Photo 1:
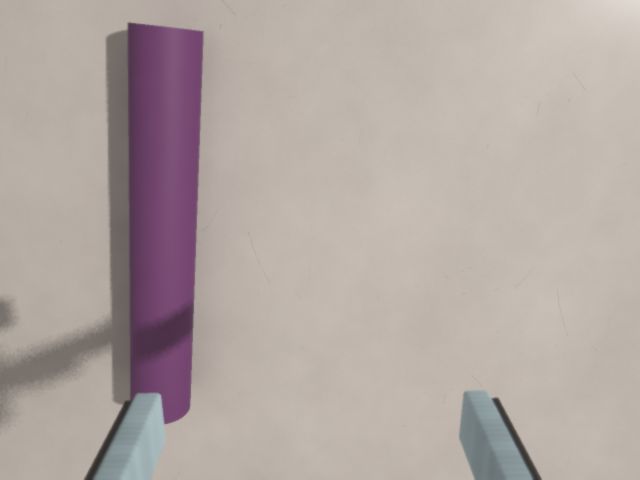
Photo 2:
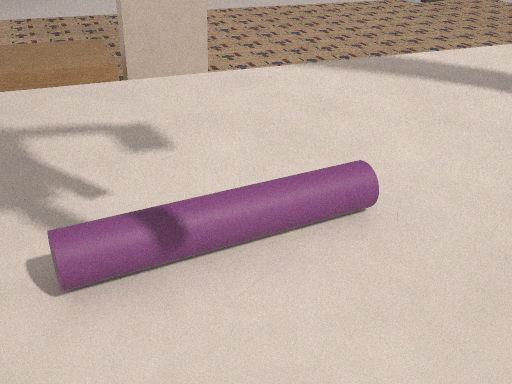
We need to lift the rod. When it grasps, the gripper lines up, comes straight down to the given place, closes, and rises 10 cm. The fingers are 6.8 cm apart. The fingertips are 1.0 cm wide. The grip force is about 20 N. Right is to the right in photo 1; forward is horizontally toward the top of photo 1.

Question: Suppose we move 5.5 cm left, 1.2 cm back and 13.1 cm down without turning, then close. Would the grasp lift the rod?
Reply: Yes

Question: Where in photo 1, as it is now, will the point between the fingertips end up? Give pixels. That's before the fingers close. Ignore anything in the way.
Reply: [193, 258]
